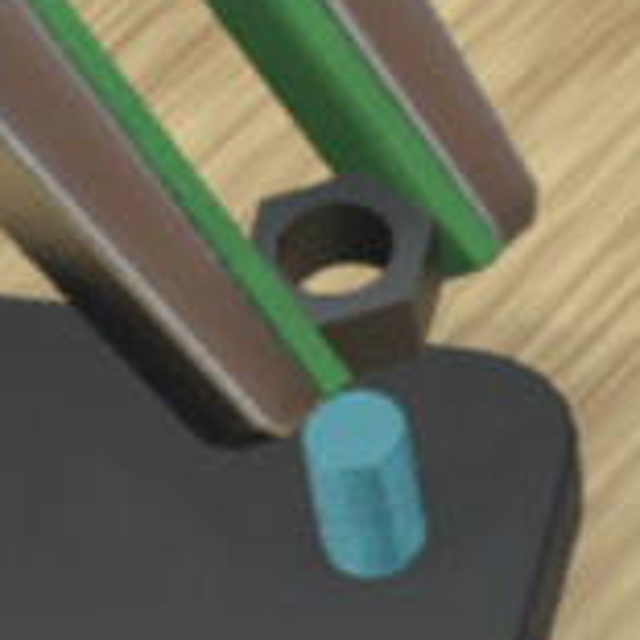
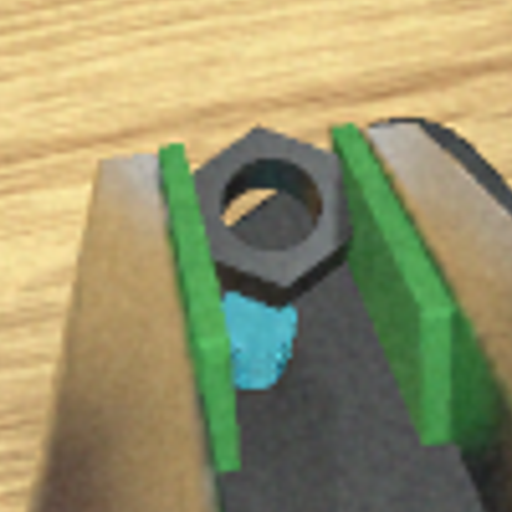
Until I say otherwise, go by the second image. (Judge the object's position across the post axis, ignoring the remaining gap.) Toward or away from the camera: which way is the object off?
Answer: Away from the camera
